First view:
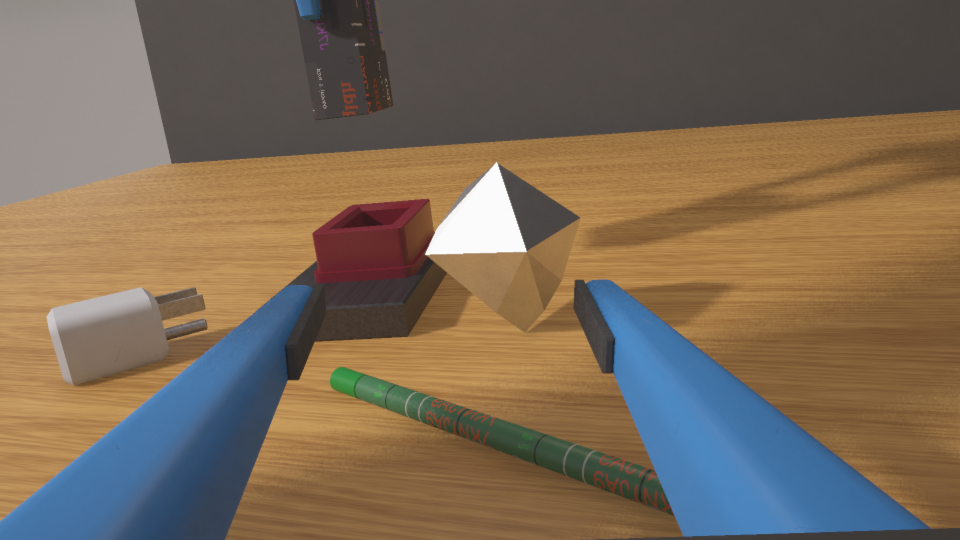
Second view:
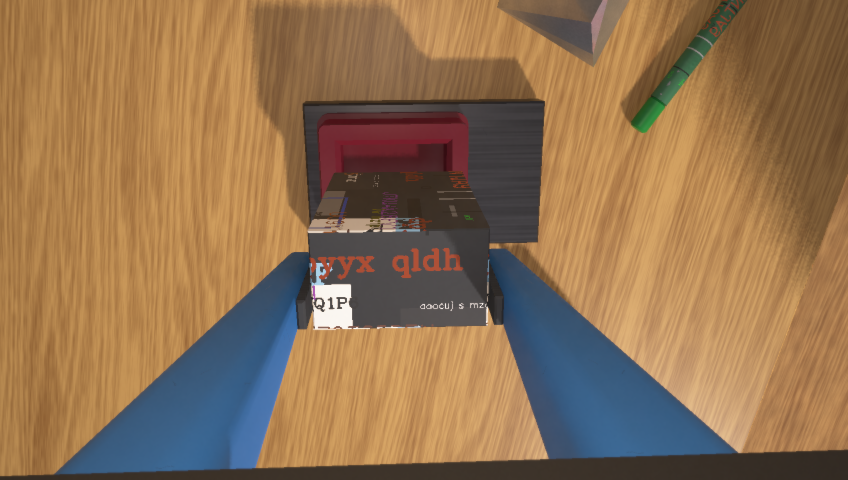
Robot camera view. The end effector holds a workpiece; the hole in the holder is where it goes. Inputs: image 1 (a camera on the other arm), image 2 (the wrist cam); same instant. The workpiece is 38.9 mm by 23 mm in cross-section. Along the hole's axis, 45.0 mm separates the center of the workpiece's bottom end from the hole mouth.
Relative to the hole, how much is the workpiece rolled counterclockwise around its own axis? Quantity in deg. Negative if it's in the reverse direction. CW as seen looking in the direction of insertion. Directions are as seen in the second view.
0.0
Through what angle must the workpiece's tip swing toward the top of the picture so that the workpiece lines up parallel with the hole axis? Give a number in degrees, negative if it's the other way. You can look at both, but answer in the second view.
-0.7
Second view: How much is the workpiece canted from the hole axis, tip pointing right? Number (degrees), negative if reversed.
0.9
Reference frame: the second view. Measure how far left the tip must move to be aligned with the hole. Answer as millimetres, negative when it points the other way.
0.7
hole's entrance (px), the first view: [374, 214]
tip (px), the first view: [356, 113]
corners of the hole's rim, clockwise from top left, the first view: [334, 227], [361, 207], [410, 203], [388, 223]
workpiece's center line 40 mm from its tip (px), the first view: [340, 15]
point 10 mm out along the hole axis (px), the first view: [370, 192]
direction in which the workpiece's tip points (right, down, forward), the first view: [0.12, 0.96, 0.26]
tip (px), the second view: [398, 208]
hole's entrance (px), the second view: [394, 176]
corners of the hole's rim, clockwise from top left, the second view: [340, 145], [447, 144], [446, 206], [342, 208]
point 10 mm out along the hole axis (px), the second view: [394, 182]
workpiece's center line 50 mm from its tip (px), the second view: [399, 263]
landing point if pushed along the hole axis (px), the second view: [396, 178]
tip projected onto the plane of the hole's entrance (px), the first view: [372, 215]
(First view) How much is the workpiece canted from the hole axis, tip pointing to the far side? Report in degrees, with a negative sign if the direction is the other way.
-1.1
